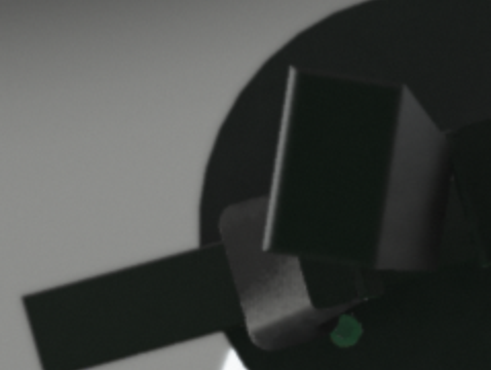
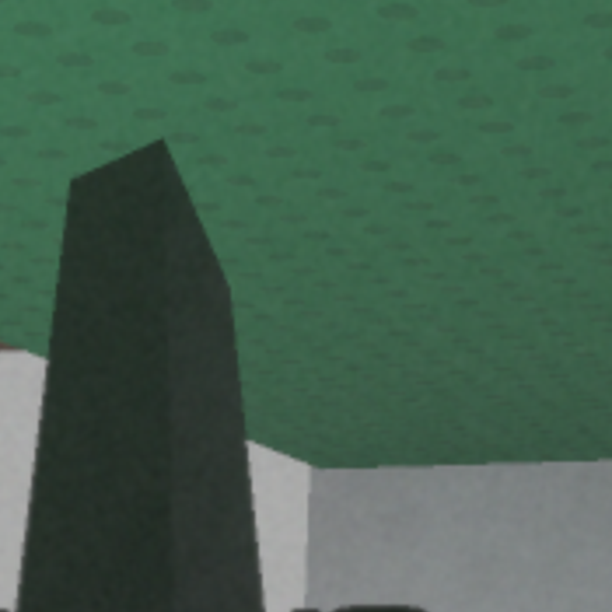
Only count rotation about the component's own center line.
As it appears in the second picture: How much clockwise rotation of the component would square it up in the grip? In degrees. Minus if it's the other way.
24

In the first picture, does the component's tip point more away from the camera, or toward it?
Toward
